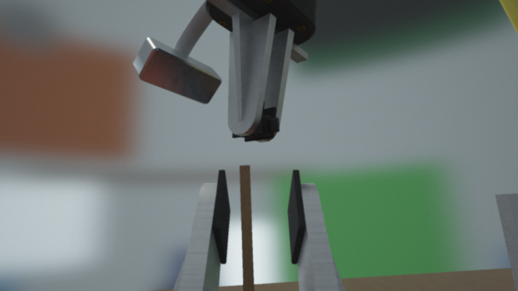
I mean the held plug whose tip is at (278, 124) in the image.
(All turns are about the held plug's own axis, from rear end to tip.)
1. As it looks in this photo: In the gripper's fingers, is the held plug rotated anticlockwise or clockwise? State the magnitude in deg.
Anticlockwise, 16°

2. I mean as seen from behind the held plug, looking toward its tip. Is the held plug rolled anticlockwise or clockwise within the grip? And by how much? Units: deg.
Clockwise, 16°

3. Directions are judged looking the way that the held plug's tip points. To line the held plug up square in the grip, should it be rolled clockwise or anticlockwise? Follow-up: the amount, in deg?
Anticlockwise, 16°

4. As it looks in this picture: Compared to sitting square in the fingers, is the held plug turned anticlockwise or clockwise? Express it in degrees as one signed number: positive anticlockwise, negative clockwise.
16
